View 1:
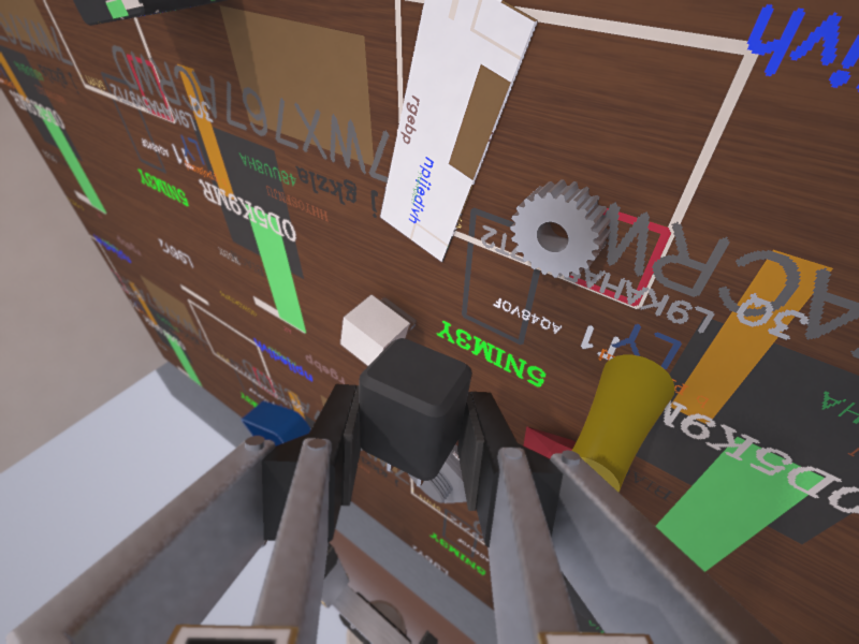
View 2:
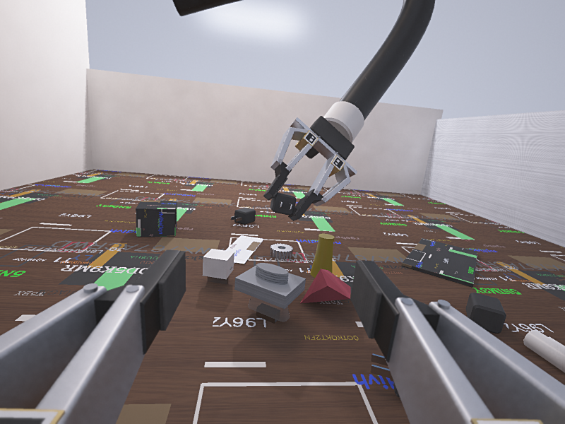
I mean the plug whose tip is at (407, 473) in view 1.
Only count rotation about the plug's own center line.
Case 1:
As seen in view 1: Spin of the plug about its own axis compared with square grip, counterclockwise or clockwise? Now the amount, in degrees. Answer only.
clockwise, 28°

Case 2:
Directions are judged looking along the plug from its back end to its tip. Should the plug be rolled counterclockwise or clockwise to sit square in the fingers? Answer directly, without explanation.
counterclockwise
